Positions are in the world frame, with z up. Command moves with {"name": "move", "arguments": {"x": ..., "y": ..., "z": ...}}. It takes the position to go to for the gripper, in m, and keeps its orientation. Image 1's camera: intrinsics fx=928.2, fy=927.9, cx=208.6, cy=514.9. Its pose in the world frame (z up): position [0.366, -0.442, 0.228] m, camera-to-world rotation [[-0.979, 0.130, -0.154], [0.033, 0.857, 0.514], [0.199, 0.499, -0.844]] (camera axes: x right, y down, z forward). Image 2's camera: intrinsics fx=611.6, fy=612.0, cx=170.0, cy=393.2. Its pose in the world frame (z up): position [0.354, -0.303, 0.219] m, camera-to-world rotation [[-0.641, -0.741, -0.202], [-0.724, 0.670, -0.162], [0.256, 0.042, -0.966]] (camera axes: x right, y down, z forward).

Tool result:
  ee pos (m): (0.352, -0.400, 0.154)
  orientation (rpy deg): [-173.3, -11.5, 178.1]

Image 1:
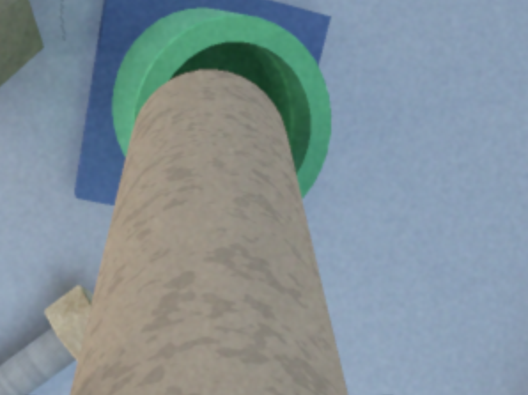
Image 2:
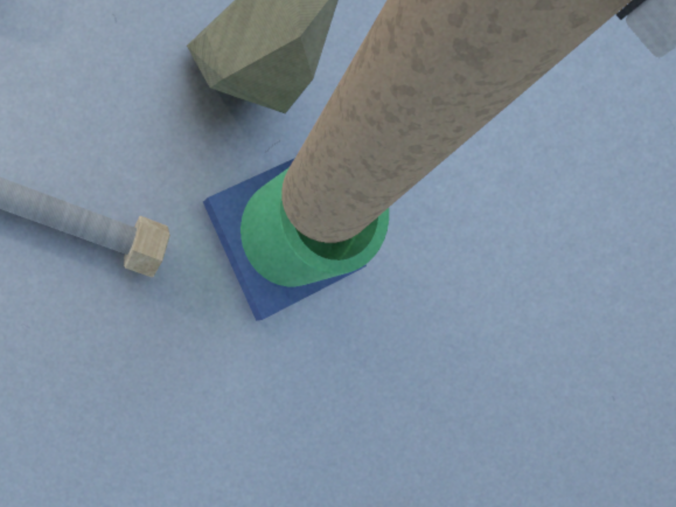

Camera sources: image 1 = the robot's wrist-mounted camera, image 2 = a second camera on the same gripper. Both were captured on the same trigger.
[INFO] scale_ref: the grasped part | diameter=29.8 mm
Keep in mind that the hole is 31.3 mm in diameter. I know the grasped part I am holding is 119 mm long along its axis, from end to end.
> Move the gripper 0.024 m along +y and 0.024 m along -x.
{"name": "move", "arguments": {"x": 0.328, "y": -0.376, "z": 0.154}}
